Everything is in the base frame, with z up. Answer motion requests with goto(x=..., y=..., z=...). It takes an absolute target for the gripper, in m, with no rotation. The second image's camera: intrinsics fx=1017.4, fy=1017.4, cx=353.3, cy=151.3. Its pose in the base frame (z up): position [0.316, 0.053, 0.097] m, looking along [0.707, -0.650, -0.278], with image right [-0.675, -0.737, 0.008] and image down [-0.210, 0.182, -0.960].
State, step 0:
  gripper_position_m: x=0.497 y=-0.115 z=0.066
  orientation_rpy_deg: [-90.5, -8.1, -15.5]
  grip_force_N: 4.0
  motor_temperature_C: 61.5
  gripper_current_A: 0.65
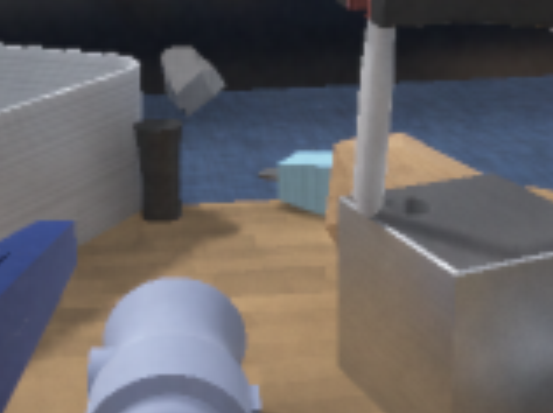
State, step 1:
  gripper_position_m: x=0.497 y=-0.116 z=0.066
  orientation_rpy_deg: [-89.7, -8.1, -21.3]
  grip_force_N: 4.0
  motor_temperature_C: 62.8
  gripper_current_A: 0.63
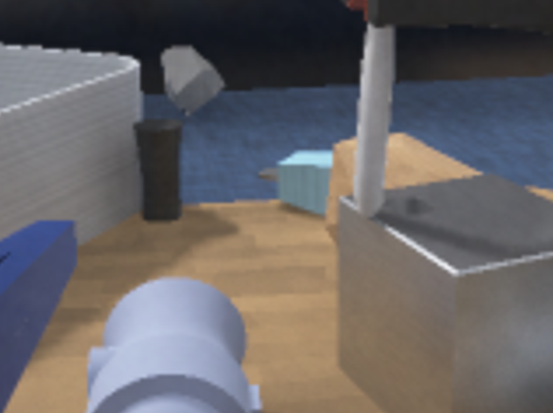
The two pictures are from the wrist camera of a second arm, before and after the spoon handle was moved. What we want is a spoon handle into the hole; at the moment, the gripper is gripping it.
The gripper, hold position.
goto(x=0.497, y=-0.116, z=0.066)

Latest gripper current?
0.63 A
